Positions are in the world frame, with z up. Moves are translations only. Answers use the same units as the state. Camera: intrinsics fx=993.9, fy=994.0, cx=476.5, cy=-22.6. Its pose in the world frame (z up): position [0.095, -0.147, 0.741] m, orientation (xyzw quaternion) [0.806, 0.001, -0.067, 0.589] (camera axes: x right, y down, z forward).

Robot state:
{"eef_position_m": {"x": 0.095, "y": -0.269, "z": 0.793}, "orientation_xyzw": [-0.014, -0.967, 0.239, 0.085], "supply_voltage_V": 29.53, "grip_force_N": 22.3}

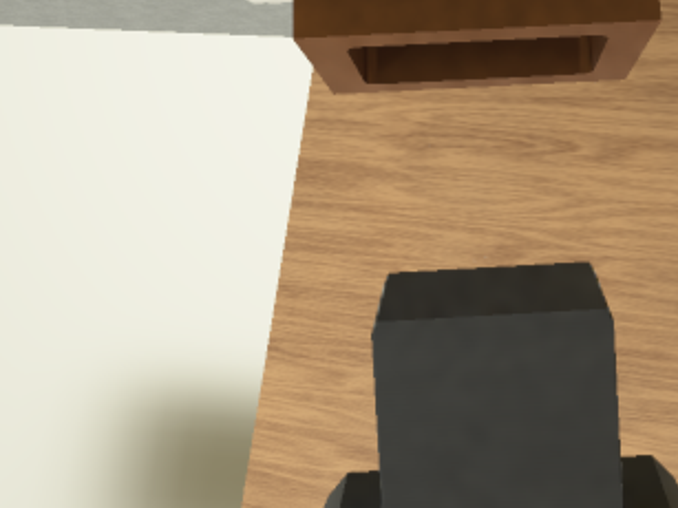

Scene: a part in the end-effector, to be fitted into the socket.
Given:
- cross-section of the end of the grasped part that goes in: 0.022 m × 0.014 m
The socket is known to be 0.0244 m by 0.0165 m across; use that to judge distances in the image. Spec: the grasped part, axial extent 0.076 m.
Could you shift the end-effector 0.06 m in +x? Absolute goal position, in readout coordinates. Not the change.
{"x": 0.155, "y": -0.269, "z": 0.793}

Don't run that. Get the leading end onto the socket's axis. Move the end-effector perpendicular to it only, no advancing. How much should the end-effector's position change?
{"x": 0.000, "y": 0.004, "z": 0.000}
